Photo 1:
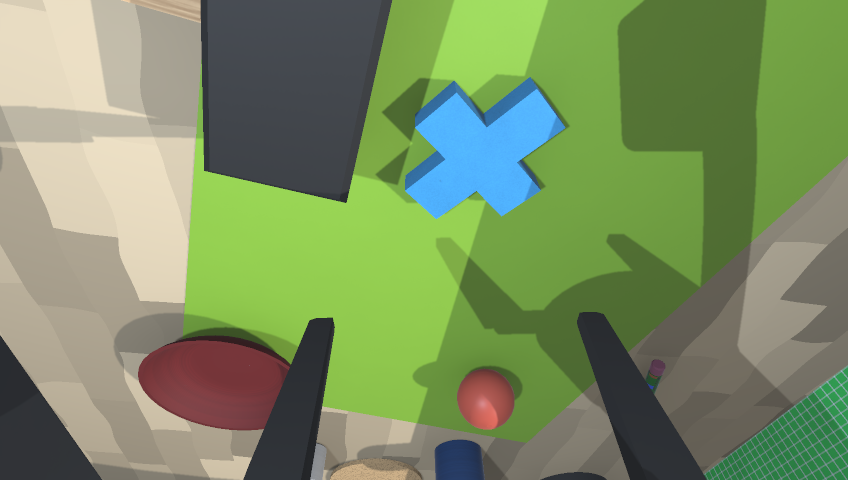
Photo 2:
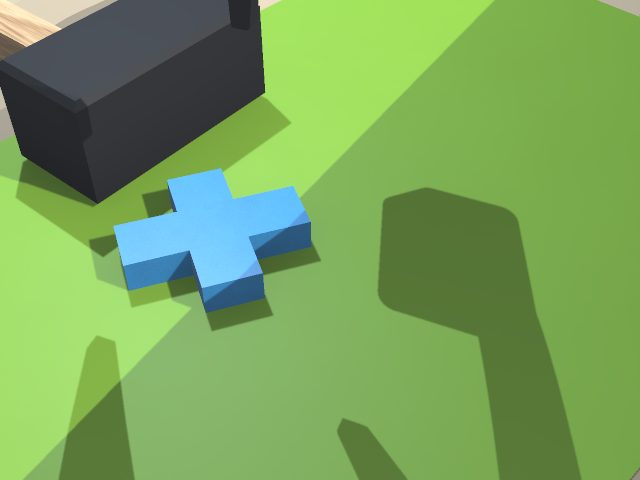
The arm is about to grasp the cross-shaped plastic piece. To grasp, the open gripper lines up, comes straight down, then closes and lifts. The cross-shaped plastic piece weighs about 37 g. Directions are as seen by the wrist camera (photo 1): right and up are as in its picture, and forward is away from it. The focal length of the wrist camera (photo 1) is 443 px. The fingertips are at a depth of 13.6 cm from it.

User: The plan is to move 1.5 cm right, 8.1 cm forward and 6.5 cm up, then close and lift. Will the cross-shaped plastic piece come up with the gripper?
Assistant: Yes.
